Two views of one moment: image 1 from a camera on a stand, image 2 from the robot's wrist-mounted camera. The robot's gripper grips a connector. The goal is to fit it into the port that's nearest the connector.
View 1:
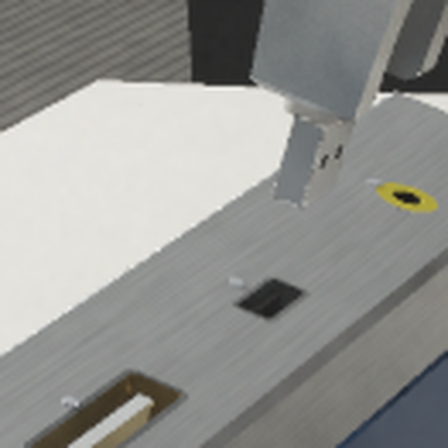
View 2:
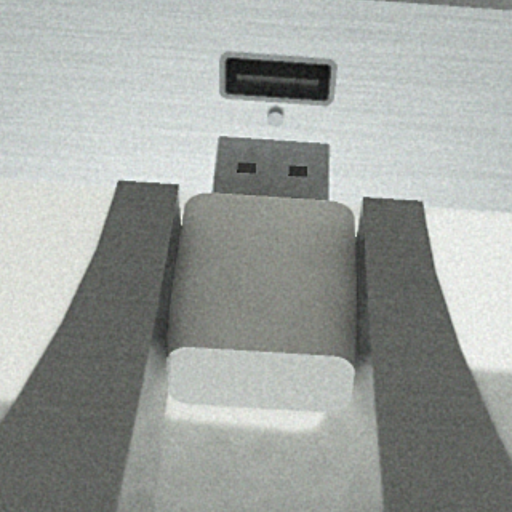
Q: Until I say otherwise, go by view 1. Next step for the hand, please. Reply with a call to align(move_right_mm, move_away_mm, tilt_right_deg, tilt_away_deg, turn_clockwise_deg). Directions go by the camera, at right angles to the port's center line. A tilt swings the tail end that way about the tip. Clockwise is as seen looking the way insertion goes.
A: align(-0.1, 0.1, 0, 0, 0)
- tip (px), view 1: (303, 190)
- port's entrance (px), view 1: (271, 299)
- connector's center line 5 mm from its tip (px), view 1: (314, 155)
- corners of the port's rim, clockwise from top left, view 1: (236, 305), (272, 278), (305, 292), (269, 320)
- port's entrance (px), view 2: (277, 79)
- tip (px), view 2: (273, 156)
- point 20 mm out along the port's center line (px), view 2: (271, 180)
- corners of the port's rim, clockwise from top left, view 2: (225, 56), (332, 64), (328, 101), (224, 93)
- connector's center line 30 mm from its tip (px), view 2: (261, 348)
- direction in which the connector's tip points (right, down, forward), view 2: [0.02, -0.73, 0.68]
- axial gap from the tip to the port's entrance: 15.7 mm
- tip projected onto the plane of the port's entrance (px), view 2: (277, 78)
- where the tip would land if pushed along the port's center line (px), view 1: (272, 299)

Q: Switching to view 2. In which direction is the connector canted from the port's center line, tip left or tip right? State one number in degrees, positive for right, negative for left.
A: -0.1
